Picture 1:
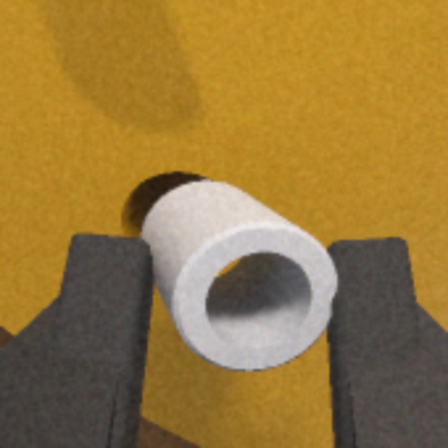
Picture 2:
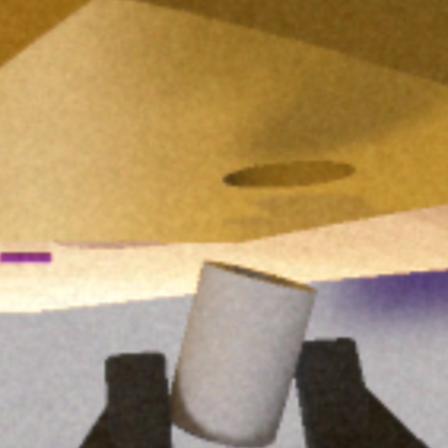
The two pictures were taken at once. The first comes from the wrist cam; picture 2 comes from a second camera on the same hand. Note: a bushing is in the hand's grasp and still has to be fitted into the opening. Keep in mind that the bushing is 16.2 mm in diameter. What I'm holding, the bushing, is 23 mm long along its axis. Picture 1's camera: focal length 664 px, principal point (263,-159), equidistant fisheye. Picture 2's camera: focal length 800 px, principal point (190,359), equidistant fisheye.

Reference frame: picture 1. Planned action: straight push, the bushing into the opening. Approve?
No. Swing the bushing's back end 15° left and 15° to the far side, pivoting on its leading end. Shift the bushing 3.5 mm left and 5.2 mm to the far side. Then push it straight in.
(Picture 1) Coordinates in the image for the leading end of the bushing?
(205,241)
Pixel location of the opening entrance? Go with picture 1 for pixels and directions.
(182,226)
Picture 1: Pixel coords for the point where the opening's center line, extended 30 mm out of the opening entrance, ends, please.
(150,341)
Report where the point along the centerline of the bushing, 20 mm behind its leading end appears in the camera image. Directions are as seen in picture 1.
(251,292)
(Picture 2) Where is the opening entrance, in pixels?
(289,175)
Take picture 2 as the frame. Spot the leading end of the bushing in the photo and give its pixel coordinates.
(260,275)
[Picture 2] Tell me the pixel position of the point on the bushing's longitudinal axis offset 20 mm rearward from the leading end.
(223,411)
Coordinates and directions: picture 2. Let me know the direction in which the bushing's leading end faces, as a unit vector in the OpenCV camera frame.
[0.24, -0.95, -0.20]
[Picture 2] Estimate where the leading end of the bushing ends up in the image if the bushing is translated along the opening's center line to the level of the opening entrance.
(252,183)
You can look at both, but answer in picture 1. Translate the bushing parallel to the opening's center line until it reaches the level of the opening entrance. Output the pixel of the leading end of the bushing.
(212,202)
